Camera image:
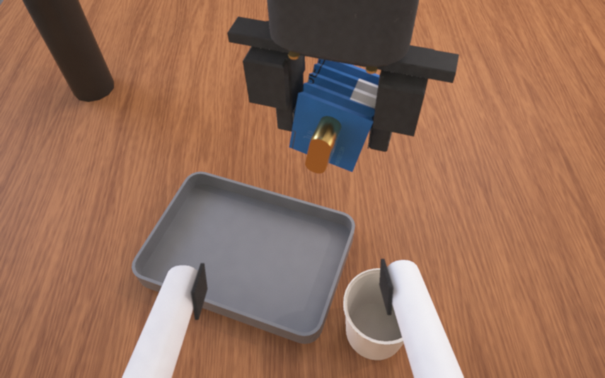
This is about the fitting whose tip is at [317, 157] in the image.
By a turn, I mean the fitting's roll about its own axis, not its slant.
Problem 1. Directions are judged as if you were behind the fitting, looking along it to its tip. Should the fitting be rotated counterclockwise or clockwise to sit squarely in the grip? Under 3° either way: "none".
Clockwise

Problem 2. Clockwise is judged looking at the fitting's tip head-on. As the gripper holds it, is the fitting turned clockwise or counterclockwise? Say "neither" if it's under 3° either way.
Clockwise
